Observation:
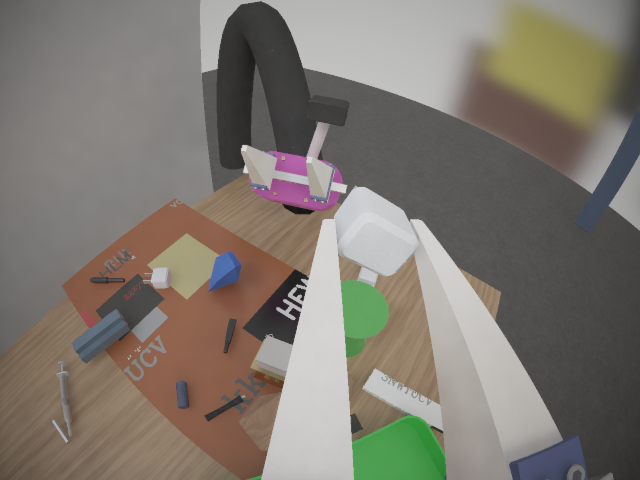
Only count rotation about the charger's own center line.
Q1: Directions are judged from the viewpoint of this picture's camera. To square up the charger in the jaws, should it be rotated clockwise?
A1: no
